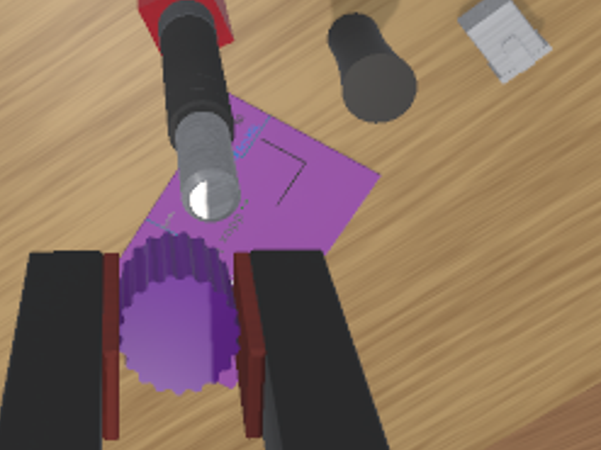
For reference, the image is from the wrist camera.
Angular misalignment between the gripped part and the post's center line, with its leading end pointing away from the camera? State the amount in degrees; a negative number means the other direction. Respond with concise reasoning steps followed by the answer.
If it were straight, the gripped part would be seen about 33° from end-on
It's seen about 23° from end-on
Its tail end leans 33 - 23 = 10° towards the camera, so its leading end points away from the camera
Answer: 10
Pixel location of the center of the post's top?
(211, 200)
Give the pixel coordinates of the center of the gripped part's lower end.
(174, 285)
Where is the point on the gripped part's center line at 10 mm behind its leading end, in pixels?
(177, 318)
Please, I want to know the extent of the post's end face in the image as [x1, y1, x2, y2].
[190, 180, 233, 219]
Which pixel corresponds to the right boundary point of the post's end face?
(232, 197)
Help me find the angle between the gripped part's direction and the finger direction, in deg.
14°
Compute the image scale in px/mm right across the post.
6.8
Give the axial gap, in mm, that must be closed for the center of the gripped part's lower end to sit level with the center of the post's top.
21.5 mm
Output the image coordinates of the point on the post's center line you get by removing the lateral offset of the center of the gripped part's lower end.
(223, 282)
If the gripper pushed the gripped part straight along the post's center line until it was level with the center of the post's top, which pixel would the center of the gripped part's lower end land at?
(168, 203)
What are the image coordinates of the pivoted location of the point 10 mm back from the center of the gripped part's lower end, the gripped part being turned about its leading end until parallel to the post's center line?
(178, 332)
